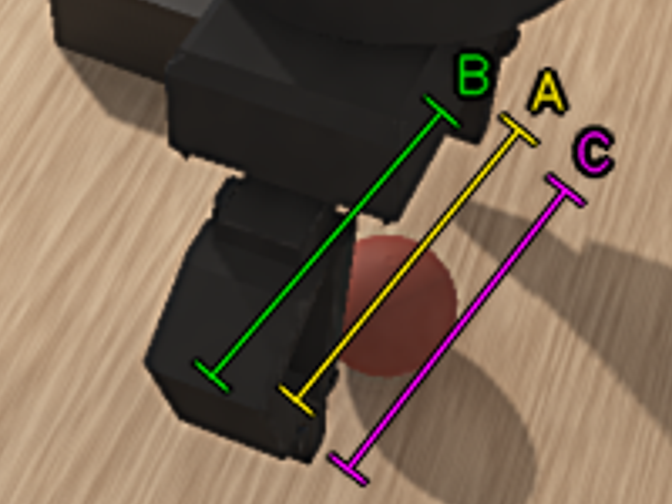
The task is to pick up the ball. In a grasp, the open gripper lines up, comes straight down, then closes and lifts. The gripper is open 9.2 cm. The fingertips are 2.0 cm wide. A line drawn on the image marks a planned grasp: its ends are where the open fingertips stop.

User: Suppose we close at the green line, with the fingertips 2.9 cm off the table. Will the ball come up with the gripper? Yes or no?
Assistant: No
